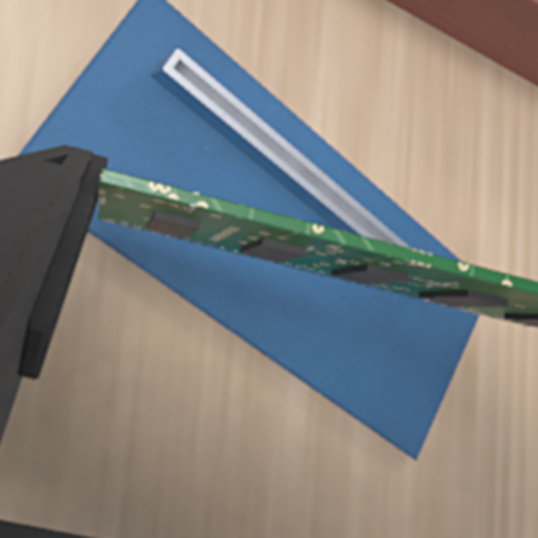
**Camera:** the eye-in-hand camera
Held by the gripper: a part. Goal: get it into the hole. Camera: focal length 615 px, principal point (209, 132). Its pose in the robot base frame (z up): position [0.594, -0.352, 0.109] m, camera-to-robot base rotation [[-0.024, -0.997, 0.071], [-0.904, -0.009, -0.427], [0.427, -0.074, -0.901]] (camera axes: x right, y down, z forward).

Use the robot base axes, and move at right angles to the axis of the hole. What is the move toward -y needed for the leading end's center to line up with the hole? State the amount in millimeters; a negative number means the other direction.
11.0

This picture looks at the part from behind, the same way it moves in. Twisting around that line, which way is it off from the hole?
Counterclockwise.

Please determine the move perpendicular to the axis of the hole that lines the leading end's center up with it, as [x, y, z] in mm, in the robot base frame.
[13.4, -11.0, 0.0]

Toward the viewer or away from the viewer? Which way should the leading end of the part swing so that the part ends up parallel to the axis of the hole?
Toward

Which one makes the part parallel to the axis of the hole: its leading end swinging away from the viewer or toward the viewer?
Toward

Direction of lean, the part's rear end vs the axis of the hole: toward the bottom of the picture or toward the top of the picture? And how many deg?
9 degrees up

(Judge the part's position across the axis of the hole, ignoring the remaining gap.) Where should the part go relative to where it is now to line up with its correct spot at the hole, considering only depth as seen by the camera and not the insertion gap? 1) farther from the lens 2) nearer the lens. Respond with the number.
1

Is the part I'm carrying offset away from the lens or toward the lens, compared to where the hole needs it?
It's offset toward the lens.

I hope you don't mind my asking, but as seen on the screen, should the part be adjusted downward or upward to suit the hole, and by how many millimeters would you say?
Upward, 14.8 mm

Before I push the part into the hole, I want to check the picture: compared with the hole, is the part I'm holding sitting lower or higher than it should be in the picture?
lower

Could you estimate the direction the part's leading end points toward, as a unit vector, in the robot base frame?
[-0.19, -0.25, -0.95]

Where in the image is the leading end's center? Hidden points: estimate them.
(320, 270)

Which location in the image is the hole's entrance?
(320, 185)

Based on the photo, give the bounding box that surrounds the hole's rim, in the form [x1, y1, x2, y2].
[177, 62, 440, 289]

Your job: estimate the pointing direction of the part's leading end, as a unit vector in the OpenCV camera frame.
[-0.18, 0.27, 0.95]

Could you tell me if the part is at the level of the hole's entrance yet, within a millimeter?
No

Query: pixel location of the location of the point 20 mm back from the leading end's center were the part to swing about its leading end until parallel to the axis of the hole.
(408, 289)

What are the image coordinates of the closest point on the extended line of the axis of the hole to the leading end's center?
(370, 186)
